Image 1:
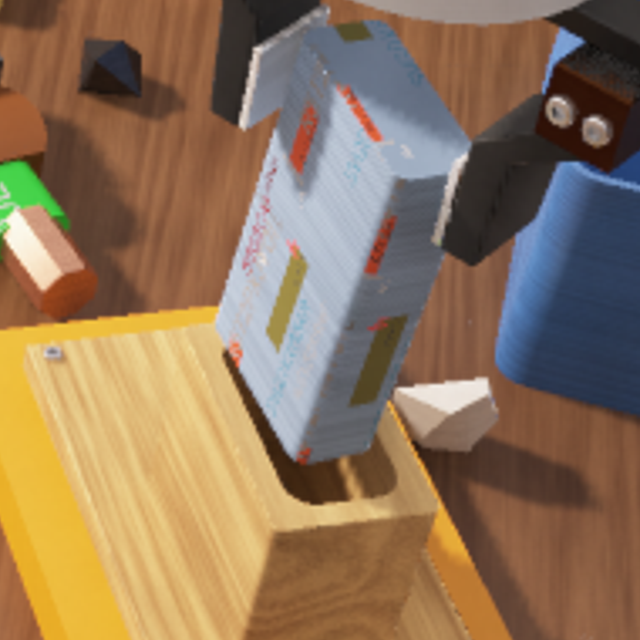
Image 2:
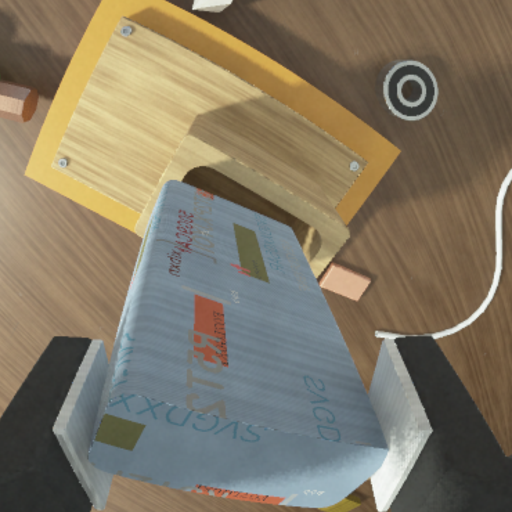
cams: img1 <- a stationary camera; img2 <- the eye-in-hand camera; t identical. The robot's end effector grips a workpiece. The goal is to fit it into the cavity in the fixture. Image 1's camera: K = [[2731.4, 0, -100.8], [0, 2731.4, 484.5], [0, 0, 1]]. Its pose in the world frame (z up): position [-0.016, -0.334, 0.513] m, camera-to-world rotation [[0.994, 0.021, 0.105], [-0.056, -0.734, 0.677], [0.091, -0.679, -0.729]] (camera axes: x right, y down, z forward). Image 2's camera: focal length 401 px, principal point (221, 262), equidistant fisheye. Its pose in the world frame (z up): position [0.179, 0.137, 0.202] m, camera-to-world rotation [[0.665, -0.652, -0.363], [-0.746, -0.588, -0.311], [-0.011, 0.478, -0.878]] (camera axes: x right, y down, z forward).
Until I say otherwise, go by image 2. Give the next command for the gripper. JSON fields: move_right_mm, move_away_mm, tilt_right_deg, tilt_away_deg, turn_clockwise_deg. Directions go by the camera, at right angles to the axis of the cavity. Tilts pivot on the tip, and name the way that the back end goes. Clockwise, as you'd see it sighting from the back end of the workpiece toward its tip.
{"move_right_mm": 7.5, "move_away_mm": 2.3, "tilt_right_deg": -3, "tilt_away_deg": -1, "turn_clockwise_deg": 6}
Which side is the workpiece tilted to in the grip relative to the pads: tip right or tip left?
Left
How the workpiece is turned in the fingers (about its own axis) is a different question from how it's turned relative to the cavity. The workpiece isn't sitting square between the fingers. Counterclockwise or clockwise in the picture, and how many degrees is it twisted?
Clockwise, 26°
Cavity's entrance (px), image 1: (308, 415)
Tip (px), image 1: (291, 383)
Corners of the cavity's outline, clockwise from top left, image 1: (214, 340), (323, 328), (407, 493), (292, 508)
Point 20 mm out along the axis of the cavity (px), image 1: (326, 352)
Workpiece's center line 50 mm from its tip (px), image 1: (345, 227)
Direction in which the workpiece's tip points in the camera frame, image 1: [-0.13, 0.64, 0.76]
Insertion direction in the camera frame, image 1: [-0.09, 0.68, 0.73]
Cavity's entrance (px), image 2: (243, 231)
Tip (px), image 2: (221, 230)
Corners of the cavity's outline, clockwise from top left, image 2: (194, 158), (329, 237), (285, 294), (155, 226)
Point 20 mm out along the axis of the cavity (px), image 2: (246, 259)
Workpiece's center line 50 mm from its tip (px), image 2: (231, 322)
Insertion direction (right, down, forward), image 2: [0.01, -0.48, 0.88]
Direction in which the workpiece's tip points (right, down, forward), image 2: [-0.05, -0.48, 0.87]
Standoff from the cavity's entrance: 3.3 mm
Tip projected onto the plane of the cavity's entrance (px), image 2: (221, 226)
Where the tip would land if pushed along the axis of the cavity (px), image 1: (288, 393)
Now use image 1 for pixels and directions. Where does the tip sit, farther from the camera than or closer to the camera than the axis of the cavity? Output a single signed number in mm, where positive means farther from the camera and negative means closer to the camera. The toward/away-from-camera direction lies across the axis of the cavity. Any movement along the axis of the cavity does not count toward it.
5.3
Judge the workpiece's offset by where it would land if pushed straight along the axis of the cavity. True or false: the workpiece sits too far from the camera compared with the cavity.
True
